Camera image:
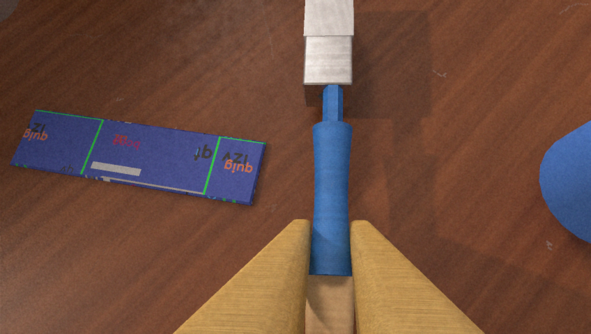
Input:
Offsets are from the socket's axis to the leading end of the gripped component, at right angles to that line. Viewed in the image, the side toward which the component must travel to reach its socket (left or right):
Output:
Left
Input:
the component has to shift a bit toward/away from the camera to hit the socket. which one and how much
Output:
away, 3 mm
